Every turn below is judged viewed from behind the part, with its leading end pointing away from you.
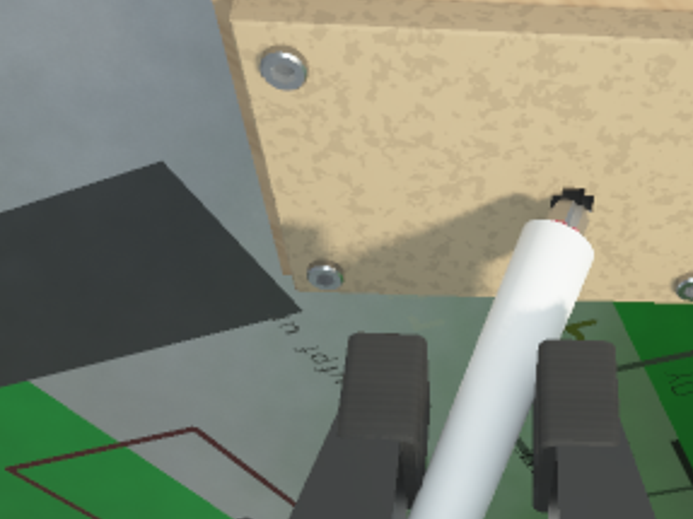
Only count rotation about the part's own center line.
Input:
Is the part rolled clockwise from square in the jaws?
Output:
no
